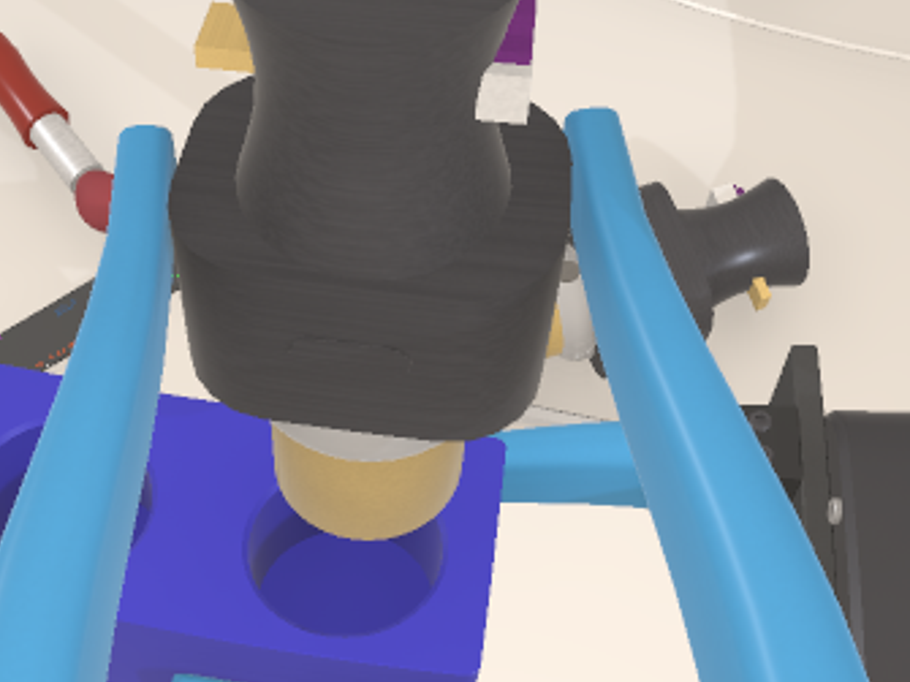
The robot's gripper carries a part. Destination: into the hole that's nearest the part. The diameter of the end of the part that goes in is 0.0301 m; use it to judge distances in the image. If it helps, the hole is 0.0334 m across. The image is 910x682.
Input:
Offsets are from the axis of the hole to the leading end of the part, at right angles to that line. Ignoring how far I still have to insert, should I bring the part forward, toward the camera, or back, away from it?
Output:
I should bring it forward.
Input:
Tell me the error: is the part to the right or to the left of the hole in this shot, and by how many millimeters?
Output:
To the right, 3.6 millimeters
